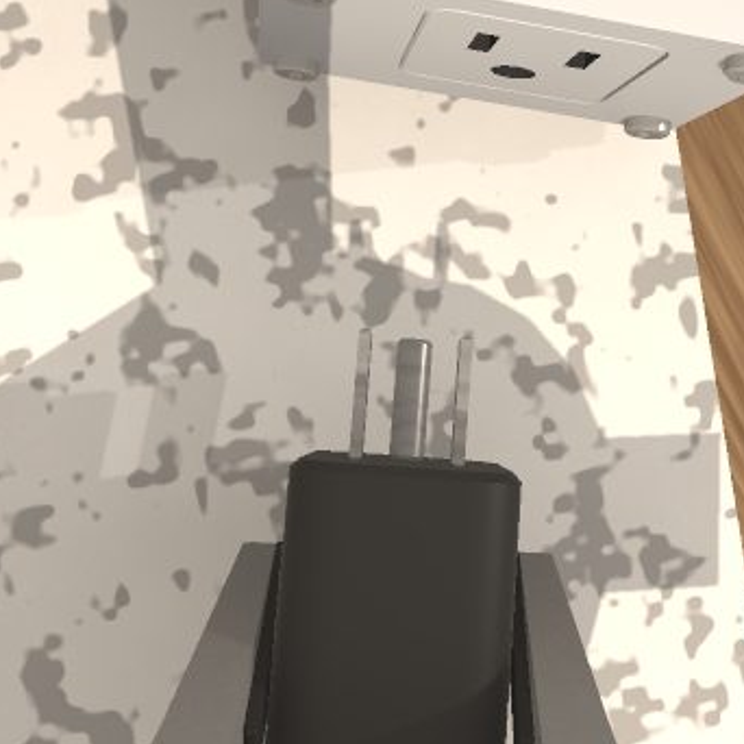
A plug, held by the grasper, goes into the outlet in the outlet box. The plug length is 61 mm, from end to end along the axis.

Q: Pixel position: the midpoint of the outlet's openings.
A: (523, 61)
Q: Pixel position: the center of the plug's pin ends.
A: (415, 336)
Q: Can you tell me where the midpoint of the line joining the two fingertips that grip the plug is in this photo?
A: (397, 559)
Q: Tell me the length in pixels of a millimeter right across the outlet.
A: 7.8
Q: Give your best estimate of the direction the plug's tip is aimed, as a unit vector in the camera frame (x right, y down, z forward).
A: [0.07, -0.99, 0.14]
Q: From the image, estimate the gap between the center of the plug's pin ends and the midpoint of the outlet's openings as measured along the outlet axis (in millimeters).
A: 37
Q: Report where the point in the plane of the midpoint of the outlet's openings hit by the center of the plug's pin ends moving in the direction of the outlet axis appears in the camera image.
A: (452, 66)
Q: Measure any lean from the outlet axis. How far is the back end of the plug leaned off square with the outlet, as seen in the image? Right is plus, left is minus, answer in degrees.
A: 3°
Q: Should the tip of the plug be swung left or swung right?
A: It should be swung right.
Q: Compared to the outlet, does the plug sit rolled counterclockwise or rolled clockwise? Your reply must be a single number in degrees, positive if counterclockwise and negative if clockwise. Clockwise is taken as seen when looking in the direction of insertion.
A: 8
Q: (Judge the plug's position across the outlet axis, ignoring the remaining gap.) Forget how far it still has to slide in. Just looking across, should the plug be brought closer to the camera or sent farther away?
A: closer
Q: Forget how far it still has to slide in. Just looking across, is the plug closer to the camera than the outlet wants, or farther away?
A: farther away
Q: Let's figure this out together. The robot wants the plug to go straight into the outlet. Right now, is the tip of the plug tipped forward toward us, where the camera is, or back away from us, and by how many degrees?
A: Back away from us, 3 degrees.
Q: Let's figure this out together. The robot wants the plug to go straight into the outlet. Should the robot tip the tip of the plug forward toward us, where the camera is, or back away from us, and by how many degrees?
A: Forward toward us, 3 degrees.
